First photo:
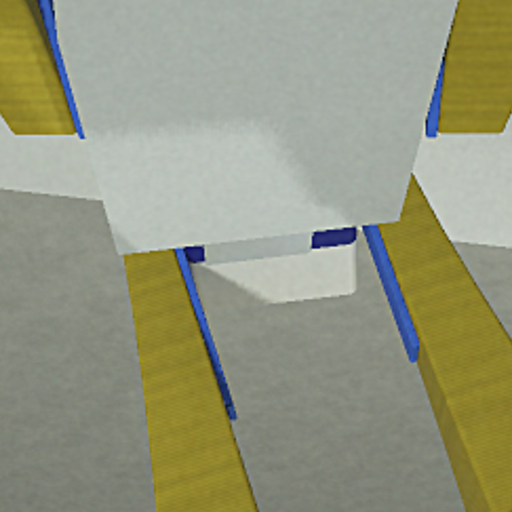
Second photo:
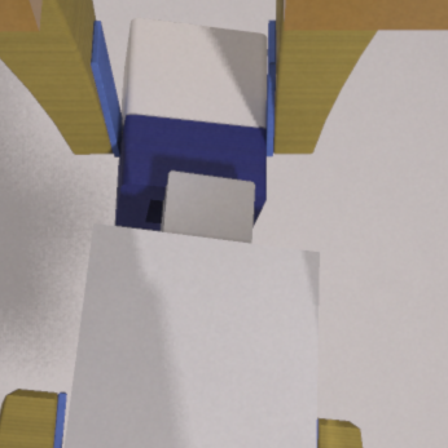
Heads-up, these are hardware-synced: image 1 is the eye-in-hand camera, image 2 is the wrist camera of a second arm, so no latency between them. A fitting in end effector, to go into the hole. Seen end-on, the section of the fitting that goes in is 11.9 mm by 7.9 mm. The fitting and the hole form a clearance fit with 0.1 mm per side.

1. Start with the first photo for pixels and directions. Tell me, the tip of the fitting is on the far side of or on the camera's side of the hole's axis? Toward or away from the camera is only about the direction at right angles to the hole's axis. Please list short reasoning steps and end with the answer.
The first photo: tip at (253, 228), hole at (258, 149)
The second photo: tip at (208, 190), hole at (187, 214)
Let g be the gap along the axis, d the offset away from the first photo's camera, and s the offset to the right in the first photo
s ≈ -1.9 mm
In the first photo it looks -8.7 mm out along the axis: 0.45 g + 0.89 d + 0.01 s = -8.7
In the second photo it looks -3.5 mm out along the axis: 0.91 g + 0.42 d - 0.04 s = -3.5
Solving: g = 0.7 mm, d = -10.1 mm
Answer: Camera's side
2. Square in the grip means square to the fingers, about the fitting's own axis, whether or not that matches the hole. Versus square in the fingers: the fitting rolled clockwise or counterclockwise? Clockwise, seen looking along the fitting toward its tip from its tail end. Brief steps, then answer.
Across its tip, its midline runs from (204, 233) to (303, 222)
Square in the fingers, that would run from (204, 227) to (303, 228)
So it's rolled about 8° counterclockwise
Answer: Counterclockwise
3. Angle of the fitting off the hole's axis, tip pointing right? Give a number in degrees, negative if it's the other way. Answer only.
-3
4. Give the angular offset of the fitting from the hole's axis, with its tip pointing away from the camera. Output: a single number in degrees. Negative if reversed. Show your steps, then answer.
If it were straight, the fitting would be seen about 24° from end-on
It's seen about 19° from end-on
Its tail end leans 24 - 19 = 5° towards the camera, so its tip points away from the camera
Answer: 5
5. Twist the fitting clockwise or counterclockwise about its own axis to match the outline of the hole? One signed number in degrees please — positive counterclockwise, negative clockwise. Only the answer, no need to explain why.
-1
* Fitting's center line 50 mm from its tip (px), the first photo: (252, 33)
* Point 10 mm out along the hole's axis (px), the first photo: (252, 108)
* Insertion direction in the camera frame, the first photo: [0.03, 0.31, 0.95]
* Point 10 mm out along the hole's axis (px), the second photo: (185, 276)
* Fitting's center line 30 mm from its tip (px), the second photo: (193, 389)
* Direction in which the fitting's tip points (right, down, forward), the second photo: [0.05, -0.91, 0.42]
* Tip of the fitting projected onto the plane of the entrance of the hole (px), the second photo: (208, 185)
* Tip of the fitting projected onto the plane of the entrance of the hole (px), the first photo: (254, 230)
